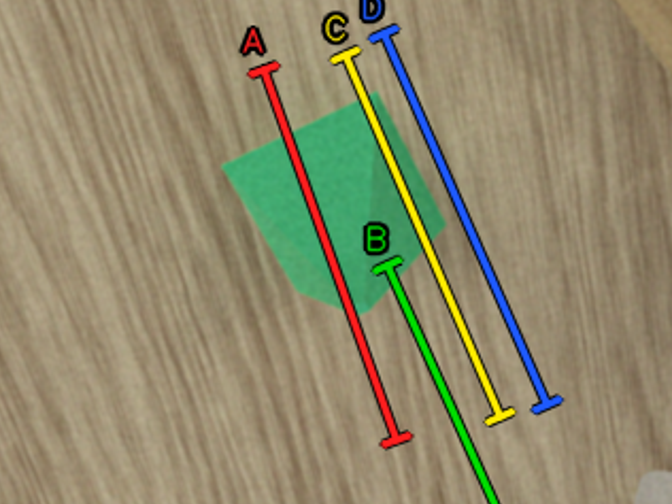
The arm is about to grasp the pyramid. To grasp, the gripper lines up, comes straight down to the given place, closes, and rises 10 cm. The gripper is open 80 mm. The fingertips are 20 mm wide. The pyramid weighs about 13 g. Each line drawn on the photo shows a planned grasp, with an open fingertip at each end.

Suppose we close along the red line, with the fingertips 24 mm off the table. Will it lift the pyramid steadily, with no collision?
Yes
